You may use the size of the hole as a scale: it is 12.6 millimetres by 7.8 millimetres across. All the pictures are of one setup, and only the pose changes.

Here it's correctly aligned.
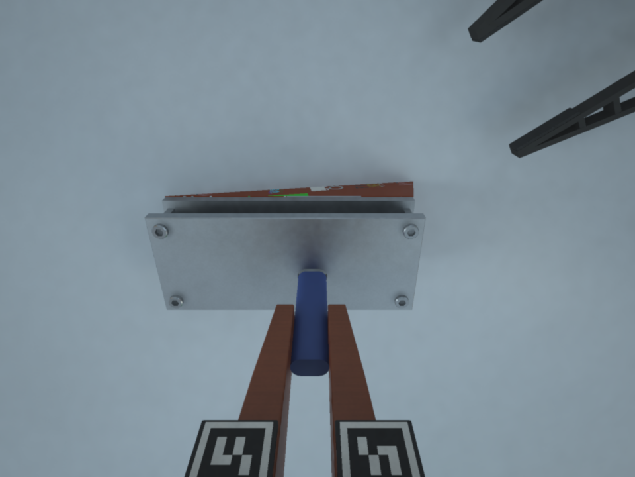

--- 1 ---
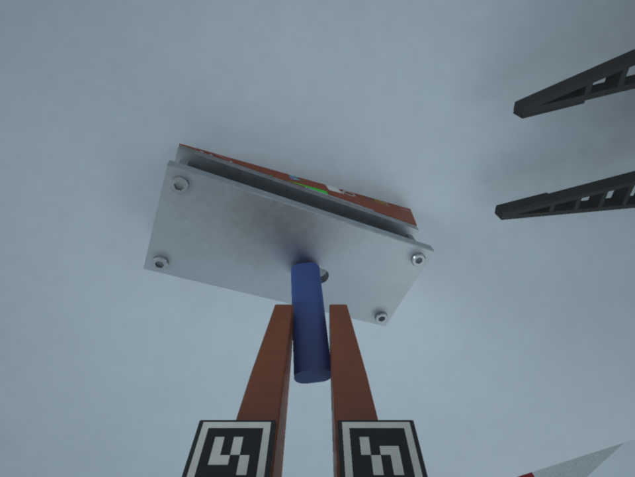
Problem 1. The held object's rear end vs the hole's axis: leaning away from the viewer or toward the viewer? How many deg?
6.5 deg away
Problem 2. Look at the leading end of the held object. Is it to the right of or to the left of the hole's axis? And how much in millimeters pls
3.5 mm left
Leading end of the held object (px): (305, 269)
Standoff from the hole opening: 0.7 mm

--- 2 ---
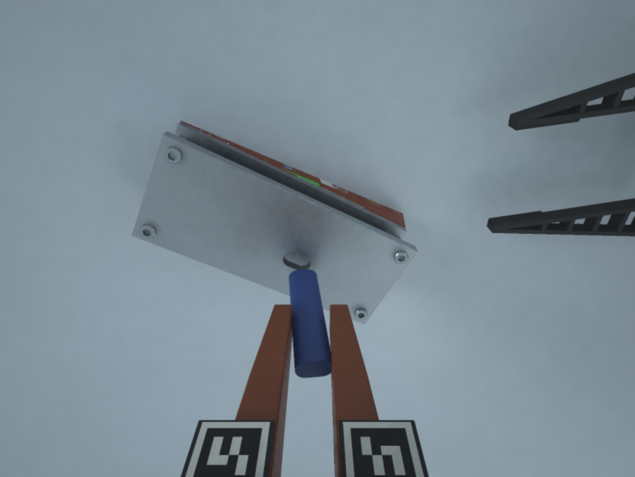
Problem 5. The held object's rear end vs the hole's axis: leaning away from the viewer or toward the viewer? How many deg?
1.0 deg away
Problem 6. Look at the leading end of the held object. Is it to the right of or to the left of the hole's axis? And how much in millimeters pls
2.5 mm right
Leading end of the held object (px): (302, 276)
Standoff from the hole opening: 6.0 mm

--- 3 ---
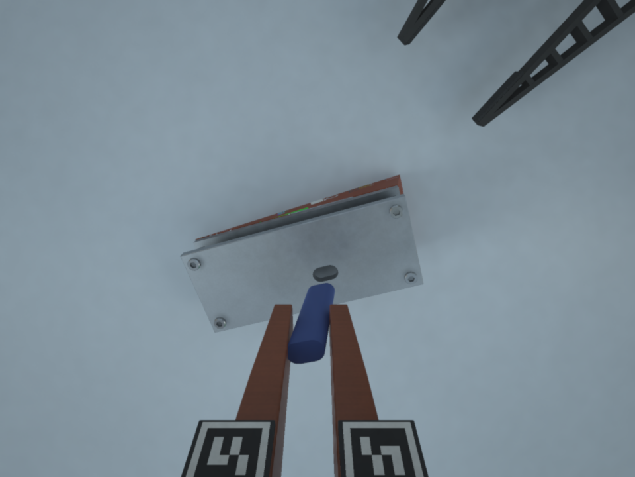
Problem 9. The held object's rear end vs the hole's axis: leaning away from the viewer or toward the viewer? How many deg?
7.1 deg toward
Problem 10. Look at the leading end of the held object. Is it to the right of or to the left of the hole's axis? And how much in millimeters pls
1.5 mm left
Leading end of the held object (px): (321, 291)
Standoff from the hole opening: 21.9 mm

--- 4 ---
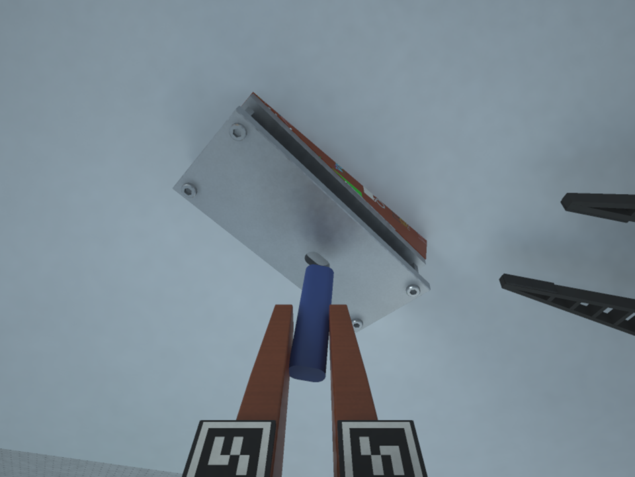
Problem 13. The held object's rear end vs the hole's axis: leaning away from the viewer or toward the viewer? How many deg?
0.6 deg toward
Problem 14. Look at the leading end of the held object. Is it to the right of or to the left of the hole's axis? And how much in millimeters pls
1.9 mm right
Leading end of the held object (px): (319, 272)
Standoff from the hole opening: 9.5 mm

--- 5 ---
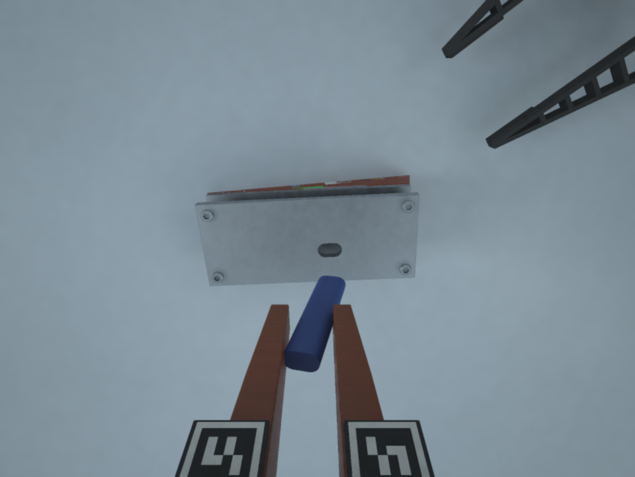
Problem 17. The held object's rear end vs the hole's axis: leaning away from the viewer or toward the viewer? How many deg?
0.3 deg away
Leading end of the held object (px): (331, 283)
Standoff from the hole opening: 36.4 mm

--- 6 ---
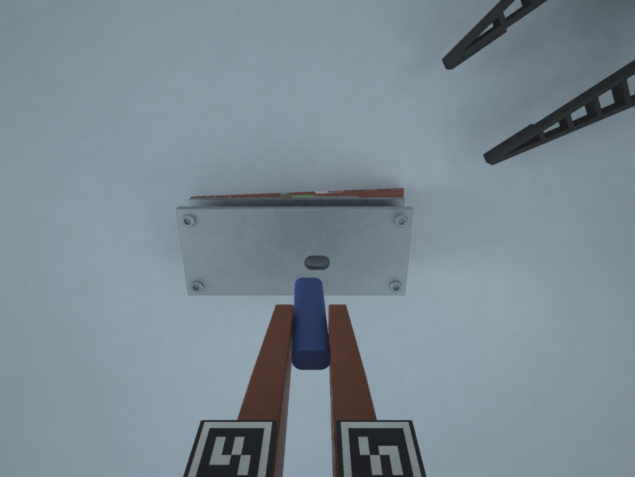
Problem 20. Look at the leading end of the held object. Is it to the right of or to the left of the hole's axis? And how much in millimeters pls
3.5 mm left
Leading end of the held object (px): (308, 285)
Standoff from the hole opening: 24.4 mm

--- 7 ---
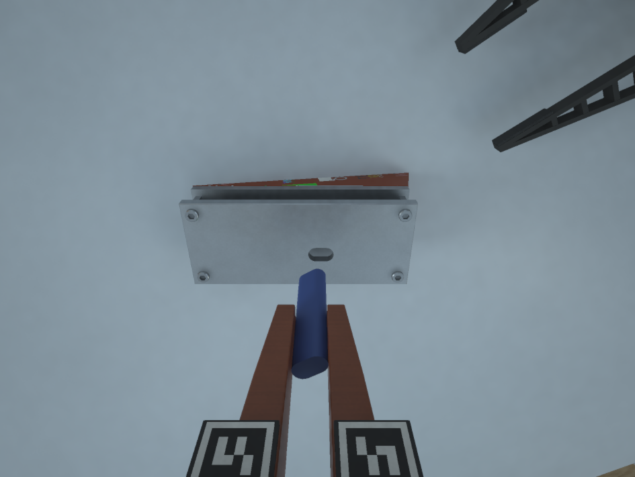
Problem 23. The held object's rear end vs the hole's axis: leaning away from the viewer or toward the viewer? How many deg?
1.2 deg toward
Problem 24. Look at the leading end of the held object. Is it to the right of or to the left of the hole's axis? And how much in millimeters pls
3.8 mm left
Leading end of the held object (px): (312, 278)
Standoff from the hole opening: 27.8 mm
